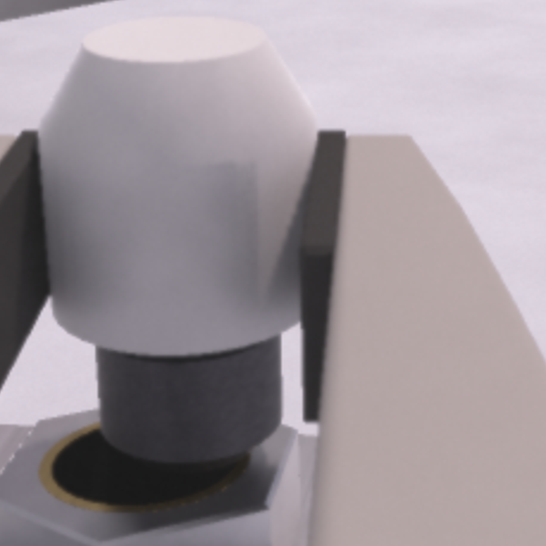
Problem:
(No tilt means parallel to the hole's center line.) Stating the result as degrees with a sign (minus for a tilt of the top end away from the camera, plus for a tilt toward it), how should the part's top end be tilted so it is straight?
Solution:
-3°

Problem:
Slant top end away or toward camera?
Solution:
away

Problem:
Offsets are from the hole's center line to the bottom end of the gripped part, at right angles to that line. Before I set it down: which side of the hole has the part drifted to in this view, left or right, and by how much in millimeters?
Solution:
Right, 4 millimeters

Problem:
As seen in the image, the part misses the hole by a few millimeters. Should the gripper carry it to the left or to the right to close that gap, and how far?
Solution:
To the left, 4 mm
